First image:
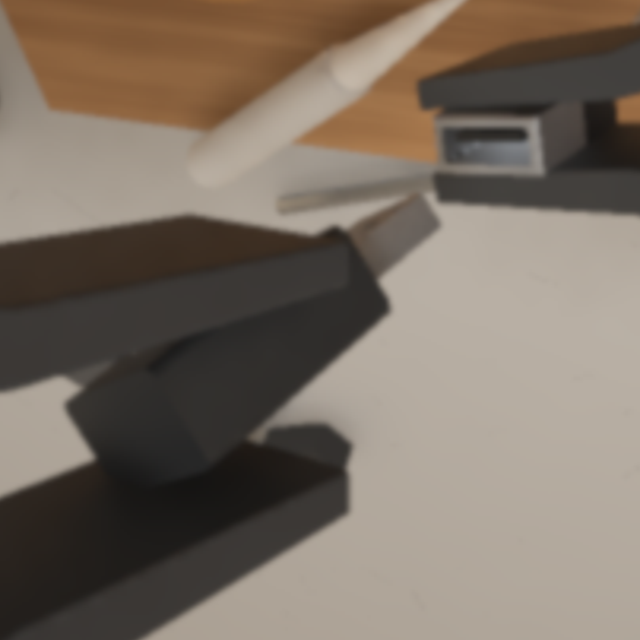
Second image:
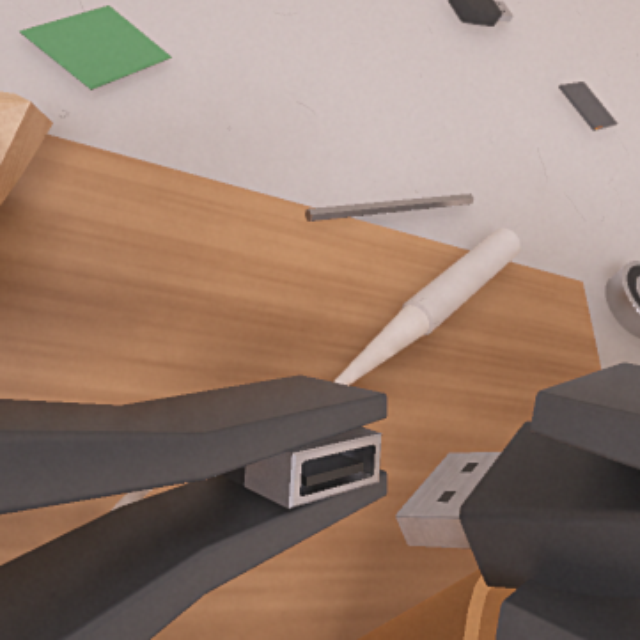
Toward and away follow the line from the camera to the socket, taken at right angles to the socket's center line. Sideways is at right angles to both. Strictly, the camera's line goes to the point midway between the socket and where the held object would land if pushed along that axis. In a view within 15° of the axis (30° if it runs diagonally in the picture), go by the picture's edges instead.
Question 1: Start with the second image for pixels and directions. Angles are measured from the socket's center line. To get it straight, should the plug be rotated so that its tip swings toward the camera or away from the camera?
Away from the camera
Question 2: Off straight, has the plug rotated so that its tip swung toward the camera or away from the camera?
Toward the camera
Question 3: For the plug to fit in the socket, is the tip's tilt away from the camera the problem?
No
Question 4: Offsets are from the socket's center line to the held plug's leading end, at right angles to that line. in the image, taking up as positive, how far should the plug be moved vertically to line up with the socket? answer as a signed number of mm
-0.9 mm
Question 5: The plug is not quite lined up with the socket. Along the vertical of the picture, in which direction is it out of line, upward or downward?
Upward
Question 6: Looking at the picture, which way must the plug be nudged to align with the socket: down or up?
Down
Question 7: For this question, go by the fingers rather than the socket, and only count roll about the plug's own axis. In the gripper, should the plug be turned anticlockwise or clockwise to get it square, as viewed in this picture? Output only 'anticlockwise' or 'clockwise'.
clockwise
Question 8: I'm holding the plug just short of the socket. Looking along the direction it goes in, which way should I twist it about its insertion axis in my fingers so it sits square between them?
Clockwise
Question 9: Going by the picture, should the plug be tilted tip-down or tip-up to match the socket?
tip-up
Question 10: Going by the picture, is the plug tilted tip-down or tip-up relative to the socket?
tip-down
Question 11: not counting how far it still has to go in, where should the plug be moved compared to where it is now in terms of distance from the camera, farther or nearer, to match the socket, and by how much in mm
farther, 2.3 mm
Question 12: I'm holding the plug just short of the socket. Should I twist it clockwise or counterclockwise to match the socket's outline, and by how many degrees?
Clockwise, 24 degrees.
